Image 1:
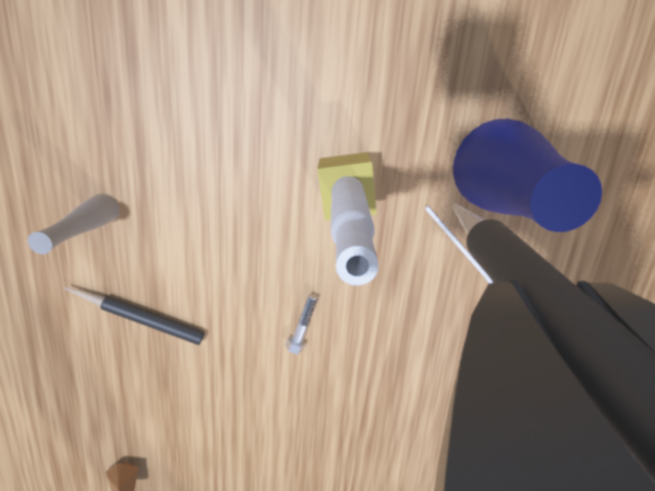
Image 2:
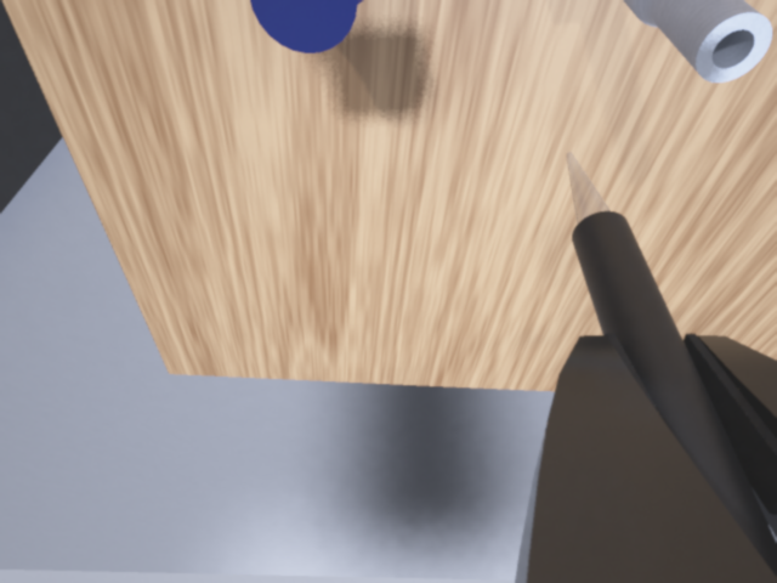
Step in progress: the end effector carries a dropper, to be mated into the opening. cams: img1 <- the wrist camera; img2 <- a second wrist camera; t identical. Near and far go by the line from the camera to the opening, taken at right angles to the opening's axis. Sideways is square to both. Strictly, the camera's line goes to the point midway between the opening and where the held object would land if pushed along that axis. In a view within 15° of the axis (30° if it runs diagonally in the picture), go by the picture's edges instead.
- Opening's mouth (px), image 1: [357, 266]
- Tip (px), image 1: [454, 205]
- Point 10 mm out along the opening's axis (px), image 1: [358, 278]
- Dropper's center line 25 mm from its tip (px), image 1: [482, 233]
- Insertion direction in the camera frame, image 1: [0.00, -0.35, 0.94]
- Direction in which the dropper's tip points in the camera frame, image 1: [-0.02, -0.38, 0.93]
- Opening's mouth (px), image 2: [733, 49]
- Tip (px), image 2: [569, 154]
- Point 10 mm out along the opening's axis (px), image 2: [755, 70]
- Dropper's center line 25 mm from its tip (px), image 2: [594, 220]
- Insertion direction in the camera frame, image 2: [0.00, -0.74, 0.67]
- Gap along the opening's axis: 4.6 mm
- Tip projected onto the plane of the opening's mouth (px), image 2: [564, 144]
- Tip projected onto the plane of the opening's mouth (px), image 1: [451, 202]

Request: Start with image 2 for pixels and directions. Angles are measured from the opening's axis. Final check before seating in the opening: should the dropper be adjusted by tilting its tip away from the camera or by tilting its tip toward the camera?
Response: It should be adjusted by tilting its tip 2° toward the camera.
